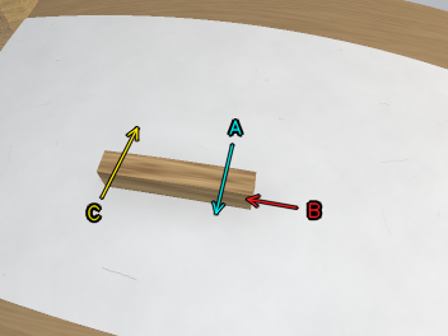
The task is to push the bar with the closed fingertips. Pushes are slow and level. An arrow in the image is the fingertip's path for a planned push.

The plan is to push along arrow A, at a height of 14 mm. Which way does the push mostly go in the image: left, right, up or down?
down

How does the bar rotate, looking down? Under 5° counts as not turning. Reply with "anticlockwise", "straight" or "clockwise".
clockwise
